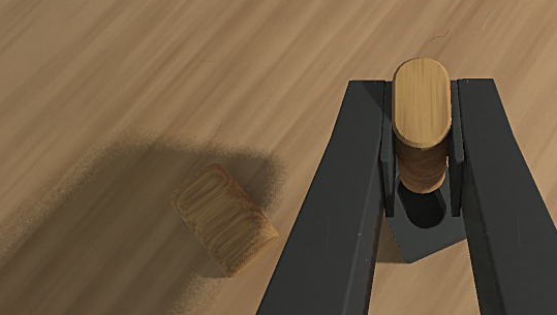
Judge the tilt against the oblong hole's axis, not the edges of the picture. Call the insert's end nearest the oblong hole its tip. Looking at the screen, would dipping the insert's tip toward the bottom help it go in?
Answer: No
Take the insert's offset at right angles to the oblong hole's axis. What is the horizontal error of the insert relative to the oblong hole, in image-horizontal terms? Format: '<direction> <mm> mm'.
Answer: right 0.9 mm
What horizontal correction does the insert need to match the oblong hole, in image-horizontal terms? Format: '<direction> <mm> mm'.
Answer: left 0.9 mm
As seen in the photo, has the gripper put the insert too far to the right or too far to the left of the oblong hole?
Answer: It has put it too far to the right.
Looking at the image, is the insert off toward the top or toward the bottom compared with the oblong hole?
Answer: It's off toward the top of the image.
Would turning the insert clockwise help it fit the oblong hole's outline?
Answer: No.
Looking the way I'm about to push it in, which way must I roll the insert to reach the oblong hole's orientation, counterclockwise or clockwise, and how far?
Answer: Counterclockwise, 23.2°.
